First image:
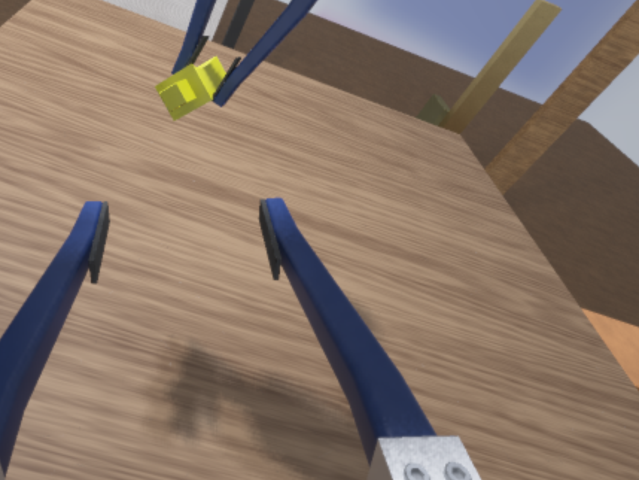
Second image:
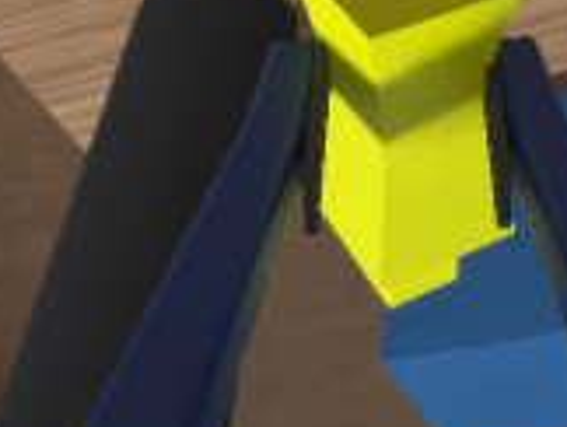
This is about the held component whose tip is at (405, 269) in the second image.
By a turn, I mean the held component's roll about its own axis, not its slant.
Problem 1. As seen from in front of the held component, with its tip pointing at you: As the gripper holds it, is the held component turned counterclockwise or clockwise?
clockwise

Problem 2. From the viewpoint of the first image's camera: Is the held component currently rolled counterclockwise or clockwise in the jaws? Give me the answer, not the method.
clockwise

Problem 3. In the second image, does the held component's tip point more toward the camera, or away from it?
away
